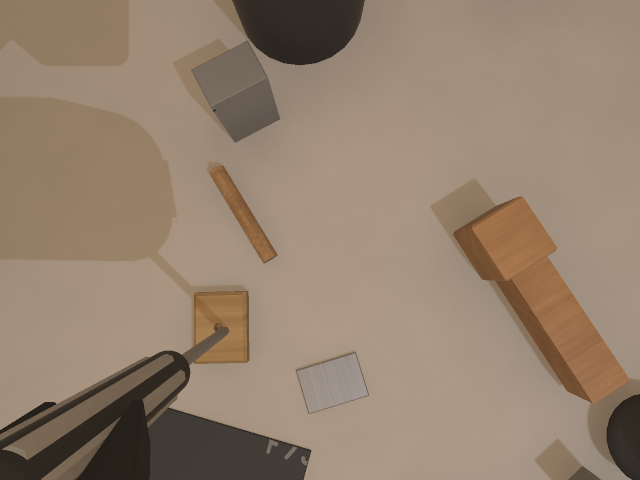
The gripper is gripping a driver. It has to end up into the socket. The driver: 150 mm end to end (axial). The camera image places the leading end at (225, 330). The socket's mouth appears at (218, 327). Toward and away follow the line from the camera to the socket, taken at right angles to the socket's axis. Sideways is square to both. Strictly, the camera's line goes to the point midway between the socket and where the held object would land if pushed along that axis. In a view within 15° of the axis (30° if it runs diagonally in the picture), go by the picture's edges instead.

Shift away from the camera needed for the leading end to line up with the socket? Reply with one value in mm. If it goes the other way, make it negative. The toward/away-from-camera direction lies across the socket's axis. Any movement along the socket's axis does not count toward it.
3

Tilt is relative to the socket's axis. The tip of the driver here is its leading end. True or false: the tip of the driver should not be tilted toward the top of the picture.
True

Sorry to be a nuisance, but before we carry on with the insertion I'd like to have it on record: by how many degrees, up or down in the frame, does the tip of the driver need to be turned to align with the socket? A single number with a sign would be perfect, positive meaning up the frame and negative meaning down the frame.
-1.9°

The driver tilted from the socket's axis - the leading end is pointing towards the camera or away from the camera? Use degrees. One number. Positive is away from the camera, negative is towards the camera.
2.3

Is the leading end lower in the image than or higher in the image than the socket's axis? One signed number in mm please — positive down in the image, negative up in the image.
3

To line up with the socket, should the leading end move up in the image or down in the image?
up
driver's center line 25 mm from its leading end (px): (213, 339)
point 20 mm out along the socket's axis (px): (206, 333)
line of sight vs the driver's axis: 13.6°
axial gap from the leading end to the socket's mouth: 1 mm
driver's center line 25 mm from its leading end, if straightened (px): (210, 338)
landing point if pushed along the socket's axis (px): (225, 330)
